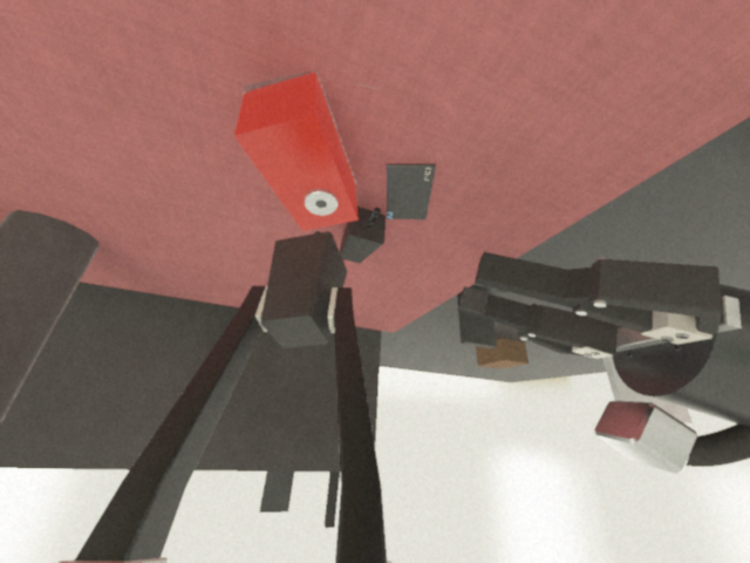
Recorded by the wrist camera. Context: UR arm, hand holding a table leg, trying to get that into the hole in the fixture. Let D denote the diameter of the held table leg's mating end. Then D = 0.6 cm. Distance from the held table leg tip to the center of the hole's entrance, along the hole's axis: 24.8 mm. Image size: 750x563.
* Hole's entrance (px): [321, 204]
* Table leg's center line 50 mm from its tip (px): [304, 297]
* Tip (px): [318, 234]
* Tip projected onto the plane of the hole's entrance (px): [319, 204]
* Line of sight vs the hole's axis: 47 deg
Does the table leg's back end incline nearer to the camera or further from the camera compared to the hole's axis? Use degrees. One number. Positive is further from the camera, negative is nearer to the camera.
-14
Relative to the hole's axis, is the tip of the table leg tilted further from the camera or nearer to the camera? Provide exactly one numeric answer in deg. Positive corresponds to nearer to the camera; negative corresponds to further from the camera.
-14
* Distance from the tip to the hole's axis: 1.3 mm
